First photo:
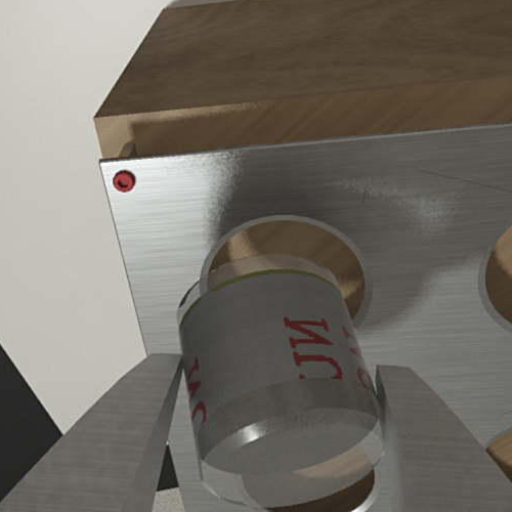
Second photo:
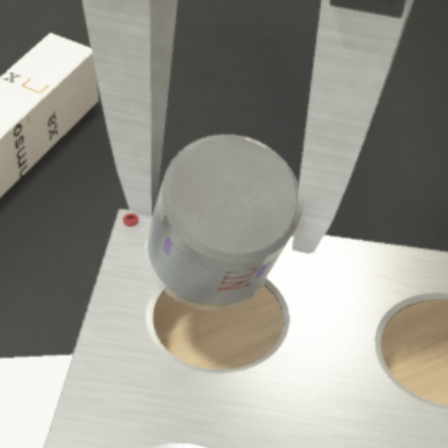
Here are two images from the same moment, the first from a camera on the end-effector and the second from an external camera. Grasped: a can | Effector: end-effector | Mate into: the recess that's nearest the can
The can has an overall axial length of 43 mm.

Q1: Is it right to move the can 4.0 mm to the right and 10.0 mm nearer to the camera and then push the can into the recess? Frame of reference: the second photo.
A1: Not yet. Swing the can's tail end 9° to the left and 20° further from the camera, pivoting on its leading end. Then make that move, and guide it straight in.
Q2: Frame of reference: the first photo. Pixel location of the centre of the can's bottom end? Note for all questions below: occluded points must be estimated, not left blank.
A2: (257, 303)
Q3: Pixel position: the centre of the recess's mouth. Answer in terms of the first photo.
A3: (285, 290)
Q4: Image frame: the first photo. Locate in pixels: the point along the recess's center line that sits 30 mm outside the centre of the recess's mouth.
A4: (282, 364)
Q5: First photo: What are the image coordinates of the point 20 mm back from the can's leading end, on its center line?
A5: (274, 373)
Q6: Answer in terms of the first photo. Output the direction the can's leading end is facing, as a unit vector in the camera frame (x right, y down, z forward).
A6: [-0.17, -0.74, 0.66]
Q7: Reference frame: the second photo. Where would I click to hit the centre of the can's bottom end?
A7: (207, 253)
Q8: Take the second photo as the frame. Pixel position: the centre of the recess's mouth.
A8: (218, 315)
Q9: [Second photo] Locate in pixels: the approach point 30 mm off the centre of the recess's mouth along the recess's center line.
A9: (220, 251)
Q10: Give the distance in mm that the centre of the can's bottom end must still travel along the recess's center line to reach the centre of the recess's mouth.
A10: 18.3 mm
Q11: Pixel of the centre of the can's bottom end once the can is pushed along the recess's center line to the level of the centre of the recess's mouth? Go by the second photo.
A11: (206, 291)
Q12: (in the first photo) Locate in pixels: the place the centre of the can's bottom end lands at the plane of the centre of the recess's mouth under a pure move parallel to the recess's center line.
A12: (261, 262)
